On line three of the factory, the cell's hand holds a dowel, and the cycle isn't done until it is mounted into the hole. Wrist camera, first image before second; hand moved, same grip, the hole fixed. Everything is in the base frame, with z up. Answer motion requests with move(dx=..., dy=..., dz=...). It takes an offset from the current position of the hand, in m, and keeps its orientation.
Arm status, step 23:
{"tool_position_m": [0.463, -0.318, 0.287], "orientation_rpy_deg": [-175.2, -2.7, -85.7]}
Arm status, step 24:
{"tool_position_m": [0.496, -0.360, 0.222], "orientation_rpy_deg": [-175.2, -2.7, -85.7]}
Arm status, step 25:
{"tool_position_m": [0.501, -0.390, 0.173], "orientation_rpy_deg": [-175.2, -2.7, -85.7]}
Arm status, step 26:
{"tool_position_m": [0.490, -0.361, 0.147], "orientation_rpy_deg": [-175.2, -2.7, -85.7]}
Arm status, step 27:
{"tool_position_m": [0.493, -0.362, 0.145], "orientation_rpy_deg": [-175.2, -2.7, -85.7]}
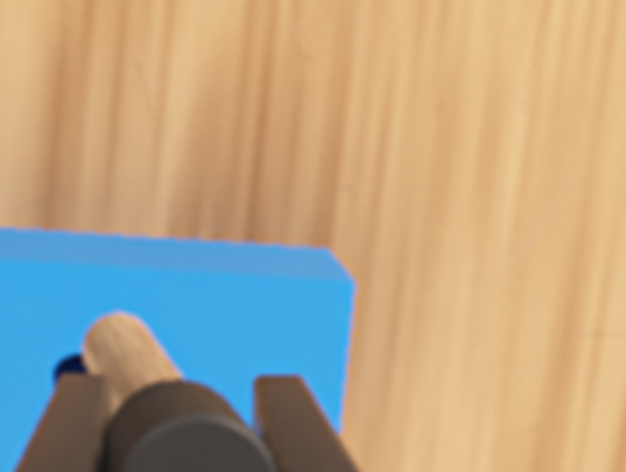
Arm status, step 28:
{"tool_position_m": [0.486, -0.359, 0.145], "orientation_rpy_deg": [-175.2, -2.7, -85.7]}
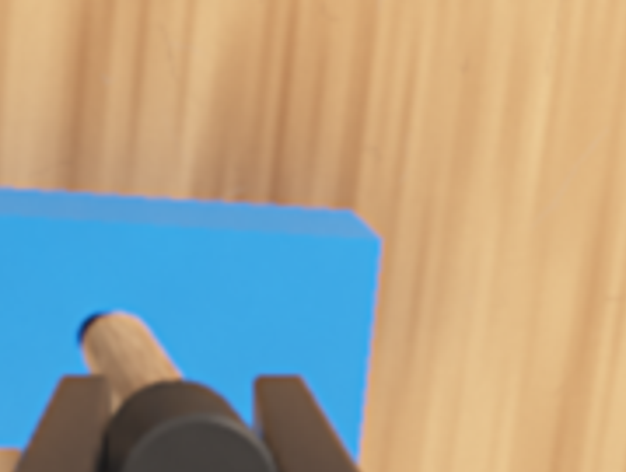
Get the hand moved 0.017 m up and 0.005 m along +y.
move(dx=0.000, dy=0.005, dz=0.017)
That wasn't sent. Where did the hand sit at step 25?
[0.501, -0.390, 0.173]
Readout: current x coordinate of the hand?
0.486 m
